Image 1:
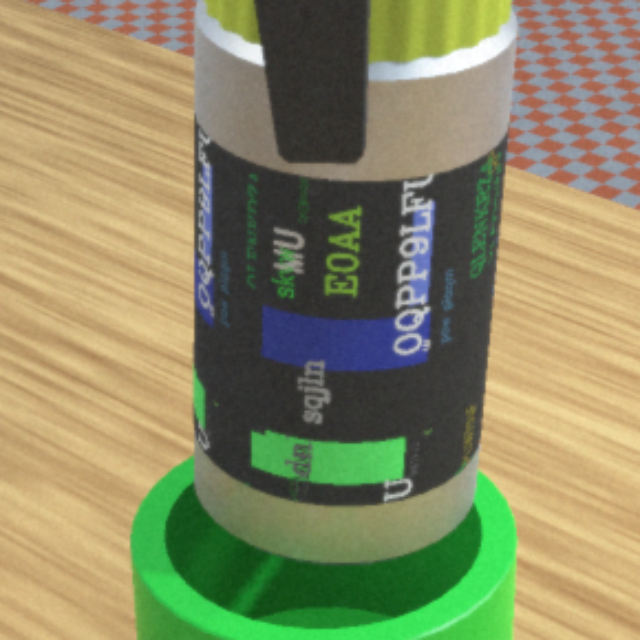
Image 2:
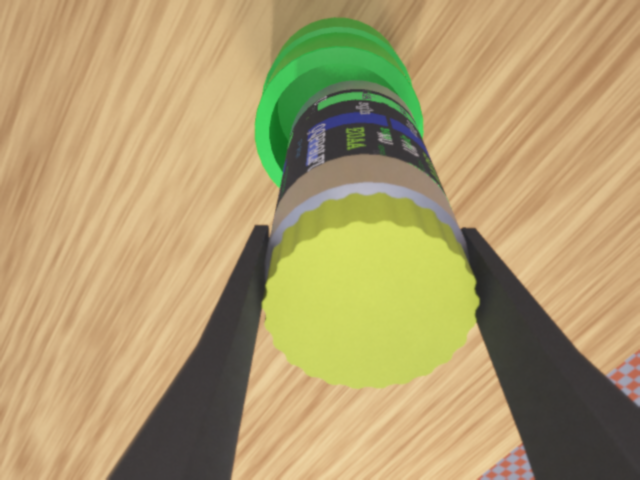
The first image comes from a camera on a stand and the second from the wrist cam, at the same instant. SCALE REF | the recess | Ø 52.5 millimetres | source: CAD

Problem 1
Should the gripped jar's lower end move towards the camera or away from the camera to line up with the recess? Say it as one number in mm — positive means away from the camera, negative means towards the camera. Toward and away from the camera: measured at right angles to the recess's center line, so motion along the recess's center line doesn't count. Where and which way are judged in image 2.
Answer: -2
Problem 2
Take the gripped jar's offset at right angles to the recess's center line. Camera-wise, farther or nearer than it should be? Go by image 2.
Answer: Farther
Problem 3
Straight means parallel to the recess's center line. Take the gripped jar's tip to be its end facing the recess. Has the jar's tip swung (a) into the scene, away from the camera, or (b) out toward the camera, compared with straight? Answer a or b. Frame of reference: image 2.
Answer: b
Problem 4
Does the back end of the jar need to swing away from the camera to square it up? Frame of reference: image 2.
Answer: No
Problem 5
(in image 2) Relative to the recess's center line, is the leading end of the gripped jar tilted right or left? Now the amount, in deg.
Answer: 0°
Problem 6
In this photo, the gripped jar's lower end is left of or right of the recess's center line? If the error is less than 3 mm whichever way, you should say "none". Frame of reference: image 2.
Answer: right
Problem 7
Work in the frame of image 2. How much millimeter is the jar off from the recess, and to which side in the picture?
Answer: 5 mm to the right
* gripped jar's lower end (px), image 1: (334, 486)
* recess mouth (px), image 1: (323, 527)
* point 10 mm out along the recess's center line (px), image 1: (322, 477)
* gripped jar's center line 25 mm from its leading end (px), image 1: (340, 358)
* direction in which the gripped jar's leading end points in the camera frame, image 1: [-0.03, 0.86, 0.51]
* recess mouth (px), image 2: (338, 135)
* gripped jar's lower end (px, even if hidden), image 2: (353, 143)
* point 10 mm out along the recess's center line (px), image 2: (338, 144)
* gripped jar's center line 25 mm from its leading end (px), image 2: (356, 170)
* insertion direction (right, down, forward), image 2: [0.02, -0.48, 0.87]
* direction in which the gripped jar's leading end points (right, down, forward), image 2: [0.02, -0.52, 0.85]
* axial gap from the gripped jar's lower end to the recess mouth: 5 mm
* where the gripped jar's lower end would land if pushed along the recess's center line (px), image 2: (353, 139)
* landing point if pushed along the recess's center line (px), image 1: (334, 509)
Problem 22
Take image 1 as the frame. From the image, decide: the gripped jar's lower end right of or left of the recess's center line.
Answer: right
